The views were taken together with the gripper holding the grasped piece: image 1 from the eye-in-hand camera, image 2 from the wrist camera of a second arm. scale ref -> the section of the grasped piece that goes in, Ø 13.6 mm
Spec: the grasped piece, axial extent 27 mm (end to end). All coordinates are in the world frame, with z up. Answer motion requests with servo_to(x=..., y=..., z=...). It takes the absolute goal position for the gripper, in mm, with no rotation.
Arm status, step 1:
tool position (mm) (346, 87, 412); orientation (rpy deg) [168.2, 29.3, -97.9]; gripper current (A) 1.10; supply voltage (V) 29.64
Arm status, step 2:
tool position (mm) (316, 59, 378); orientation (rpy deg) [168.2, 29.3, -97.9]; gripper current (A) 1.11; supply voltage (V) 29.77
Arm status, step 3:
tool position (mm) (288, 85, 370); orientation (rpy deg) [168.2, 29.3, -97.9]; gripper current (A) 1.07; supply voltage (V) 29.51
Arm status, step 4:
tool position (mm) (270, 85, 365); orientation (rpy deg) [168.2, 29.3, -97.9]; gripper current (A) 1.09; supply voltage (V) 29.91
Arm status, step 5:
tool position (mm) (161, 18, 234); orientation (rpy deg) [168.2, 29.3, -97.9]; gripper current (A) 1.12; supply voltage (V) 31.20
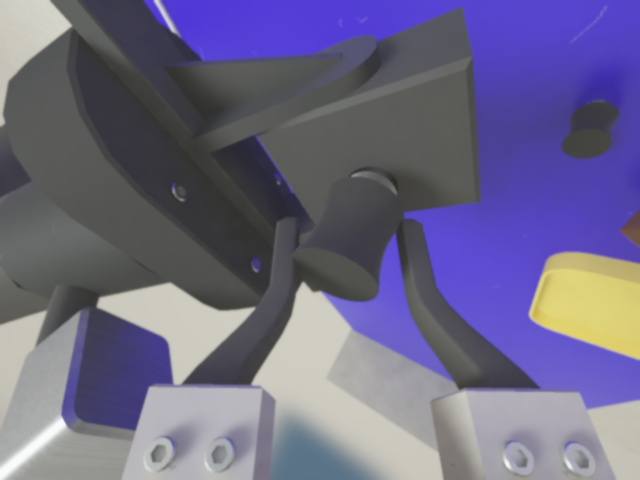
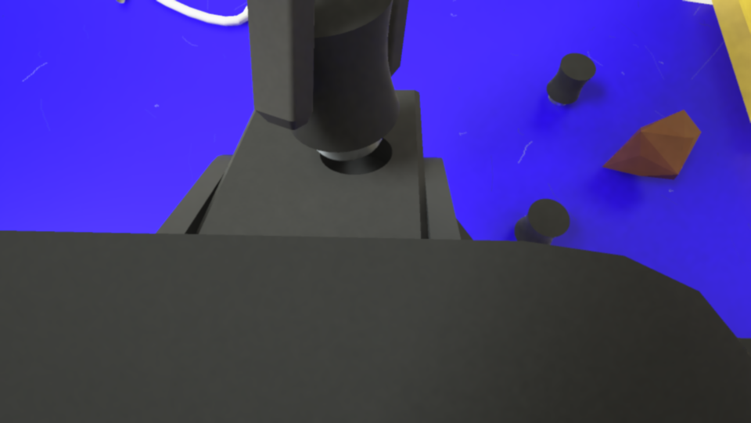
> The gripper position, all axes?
(161, 18, 234)
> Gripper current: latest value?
1.12 A
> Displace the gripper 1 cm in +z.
servo_to(x=161, y=18, z=244)
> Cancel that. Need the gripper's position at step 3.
(288, 85, 370)
